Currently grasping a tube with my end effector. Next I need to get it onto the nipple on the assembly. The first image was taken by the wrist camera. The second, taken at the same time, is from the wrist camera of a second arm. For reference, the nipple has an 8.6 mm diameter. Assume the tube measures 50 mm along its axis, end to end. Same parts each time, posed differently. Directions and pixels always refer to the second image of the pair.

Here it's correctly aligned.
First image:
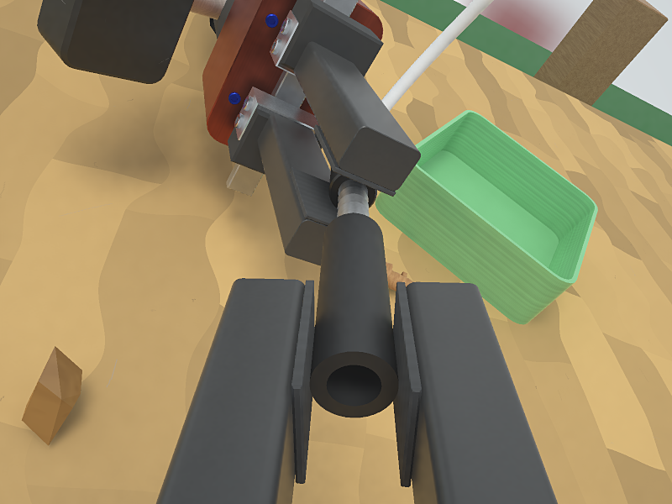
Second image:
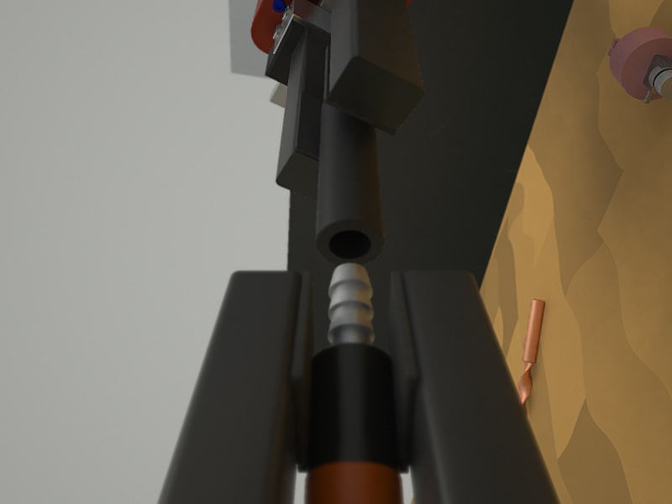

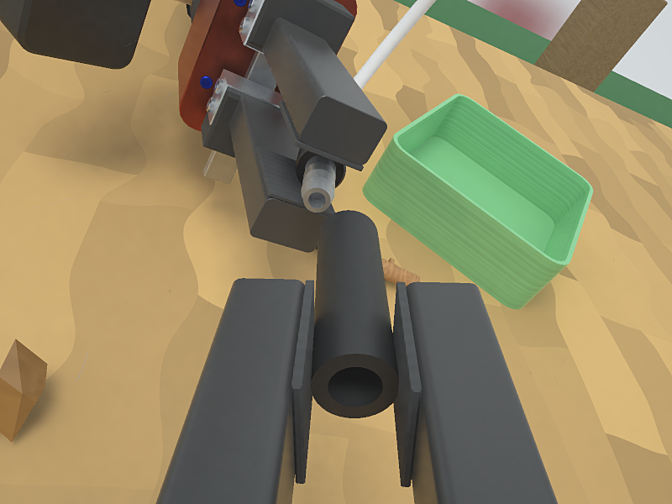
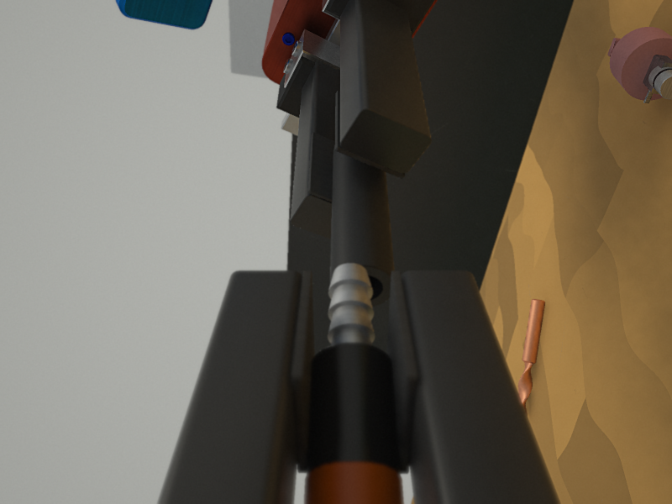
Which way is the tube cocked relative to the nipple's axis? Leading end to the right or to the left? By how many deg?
0°
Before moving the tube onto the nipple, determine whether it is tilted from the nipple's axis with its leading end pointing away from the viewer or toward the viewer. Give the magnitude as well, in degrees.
toward, 2°
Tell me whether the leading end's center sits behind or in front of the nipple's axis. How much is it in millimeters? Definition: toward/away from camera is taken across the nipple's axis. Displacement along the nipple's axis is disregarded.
behind, 10 mm
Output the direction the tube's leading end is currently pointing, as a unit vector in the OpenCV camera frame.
[-0.02, 0.71, -0.70]

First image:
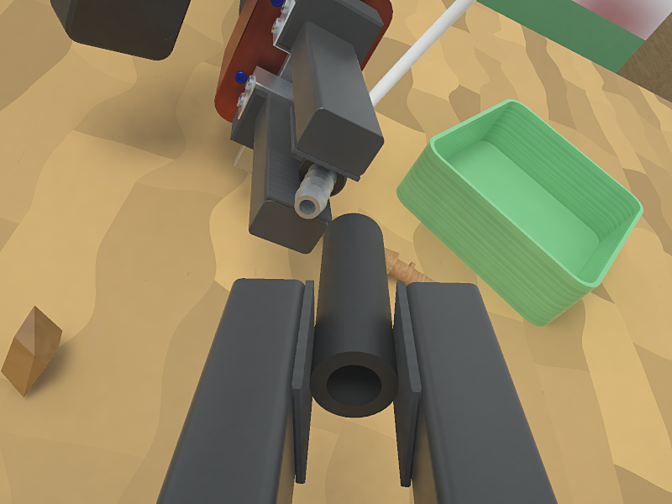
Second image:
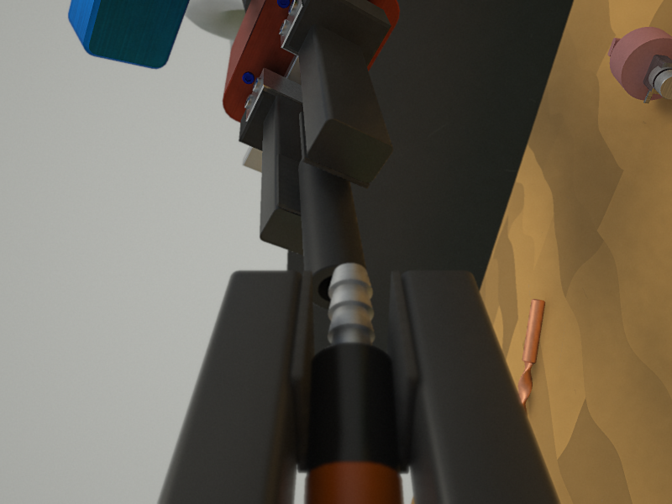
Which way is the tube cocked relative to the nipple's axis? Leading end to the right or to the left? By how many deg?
right, 5°
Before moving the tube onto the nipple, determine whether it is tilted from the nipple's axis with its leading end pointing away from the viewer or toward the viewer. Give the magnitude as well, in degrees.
toward, 6°
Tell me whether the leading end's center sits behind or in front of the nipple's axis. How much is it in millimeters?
behind, 13 mm
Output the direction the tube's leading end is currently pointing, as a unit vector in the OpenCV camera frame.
[0.08, 0.65, -0.75]
